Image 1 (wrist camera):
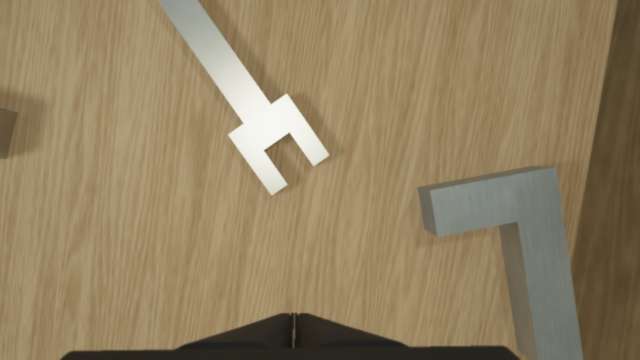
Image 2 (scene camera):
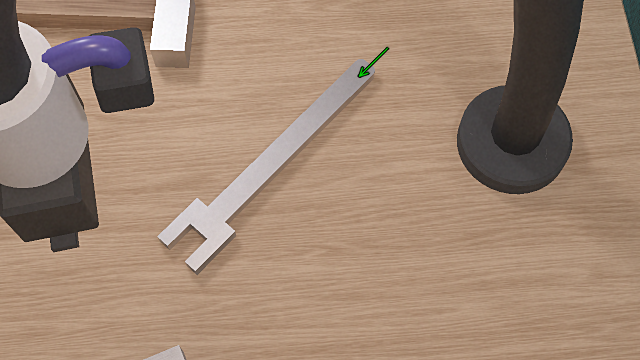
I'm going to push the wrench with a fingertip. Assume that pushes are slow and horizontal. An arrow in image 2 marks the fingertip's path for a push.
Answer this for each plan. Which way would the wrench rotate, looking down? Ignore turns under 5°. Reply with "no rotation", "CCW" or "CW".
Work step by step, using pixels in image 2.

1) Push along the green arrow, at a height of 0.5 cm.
Center of mass: (268, 165)
Path: (387, 48) to (359, 76)
The line of the push goes through the center of mass.
That leaves almost no lever to turn it.
Answer: no rotation
